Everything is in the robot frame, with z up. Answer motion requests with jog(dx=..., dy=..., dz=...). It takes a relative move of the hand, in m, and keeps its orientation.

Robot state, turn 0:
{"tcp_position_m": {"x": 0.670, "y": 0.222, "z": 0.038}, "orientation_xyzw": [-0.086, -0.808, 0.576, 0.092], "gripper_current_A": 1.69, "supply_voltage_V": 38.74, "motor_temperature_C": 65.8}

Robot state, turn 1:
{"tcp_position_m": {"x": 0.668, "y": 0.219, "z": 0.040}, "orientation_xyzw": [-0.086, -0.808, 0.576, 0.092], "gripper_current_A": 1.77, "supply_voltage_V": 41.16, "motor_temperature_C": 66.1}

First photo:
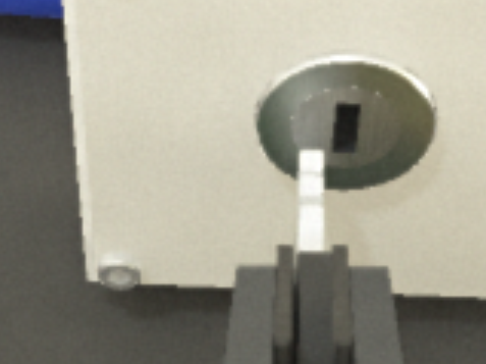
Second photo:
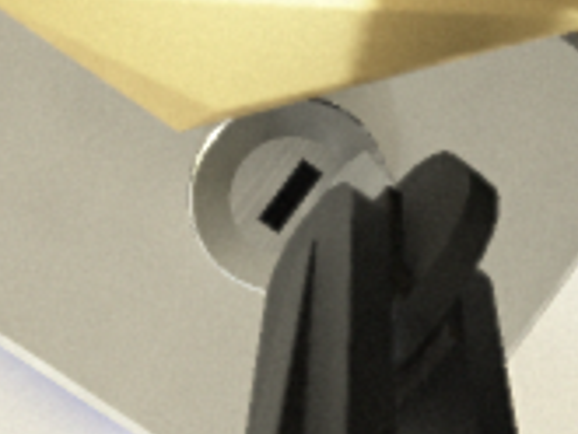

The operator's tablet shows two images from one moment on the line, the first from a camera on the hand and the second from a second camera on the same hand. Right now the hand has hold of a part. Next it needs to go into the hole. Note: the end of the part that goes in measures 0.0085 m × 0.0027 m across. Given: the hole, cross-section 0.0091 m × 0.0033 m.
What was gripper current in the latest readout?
1.77 A

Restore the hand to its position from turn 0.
jog(dx=0.002, dy=0.003, dz=-0.002)
